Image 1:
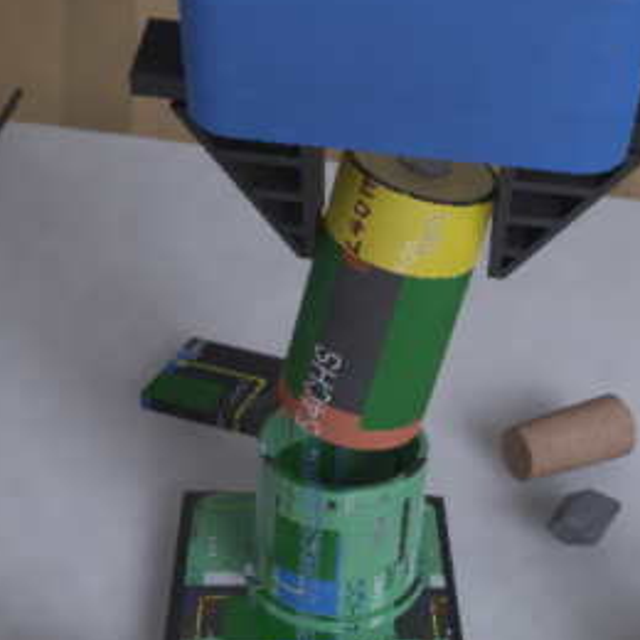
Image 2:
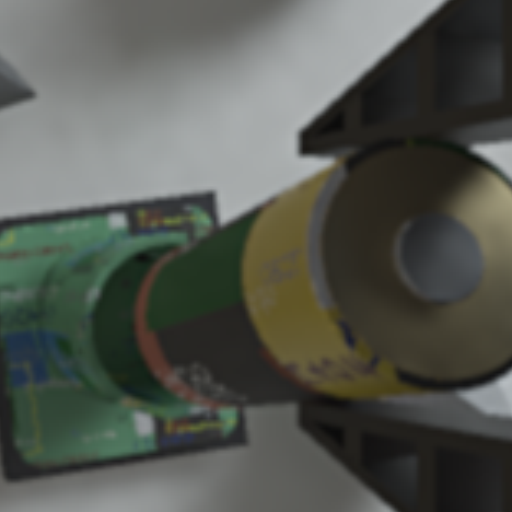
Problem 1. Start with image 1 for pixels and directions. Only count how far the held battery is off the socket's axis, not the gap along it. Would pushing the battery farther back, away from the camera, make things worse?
No
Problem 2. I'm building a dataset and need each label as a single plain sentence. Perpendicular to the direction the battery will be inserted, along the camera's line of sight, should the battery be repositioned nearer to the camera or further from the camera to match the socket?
It should be repositioned further from the camera.
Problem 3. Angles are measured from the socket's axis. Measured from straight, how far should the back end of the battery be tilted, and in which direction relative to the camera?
2°, away from the camera
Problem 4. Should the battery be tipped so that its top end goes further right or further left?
left
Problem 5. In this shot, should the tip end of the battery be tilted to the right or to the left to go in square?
It should be tilted to the right.
